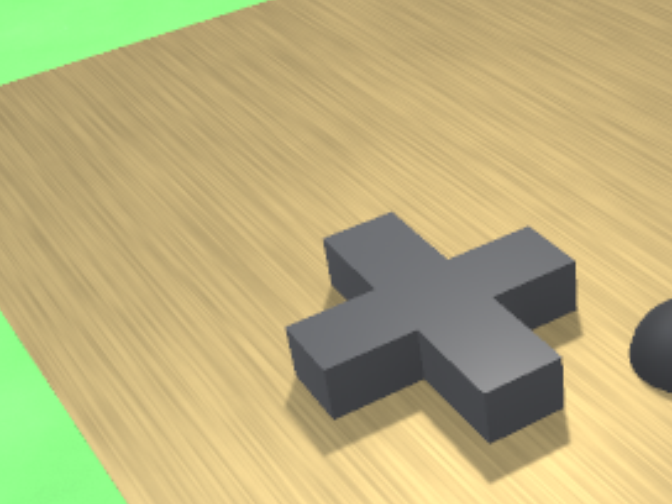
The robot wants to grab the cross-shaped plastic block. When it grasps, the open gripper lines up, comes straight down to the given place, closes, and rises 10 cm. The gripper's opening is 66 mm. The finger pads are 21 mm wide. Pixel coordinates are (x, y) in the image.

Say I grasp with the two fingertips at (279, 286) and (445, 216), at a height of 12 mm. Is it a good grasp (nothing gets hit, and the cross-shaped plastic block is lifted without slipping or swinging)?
Yes.
